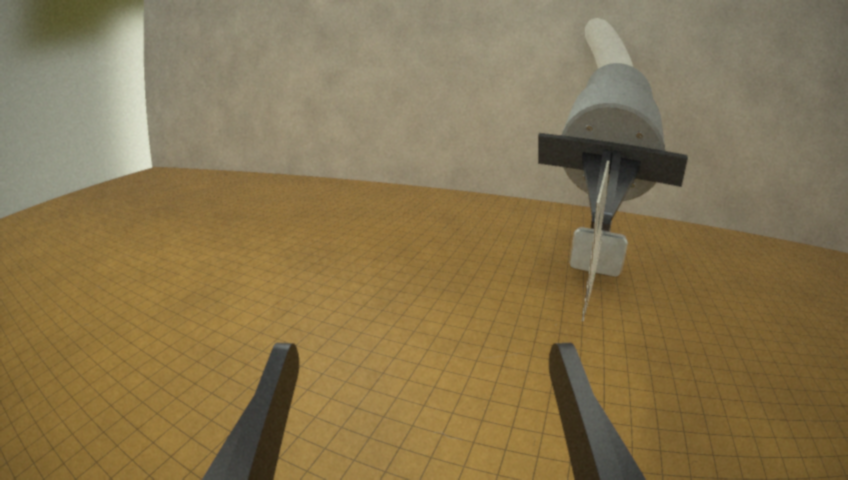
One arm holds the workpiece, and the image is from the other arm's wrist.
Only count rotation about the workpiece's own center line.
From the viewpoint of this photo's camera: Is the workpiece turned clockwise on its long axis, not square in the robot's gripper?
no

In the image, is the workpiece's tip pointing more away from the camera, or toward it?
toward
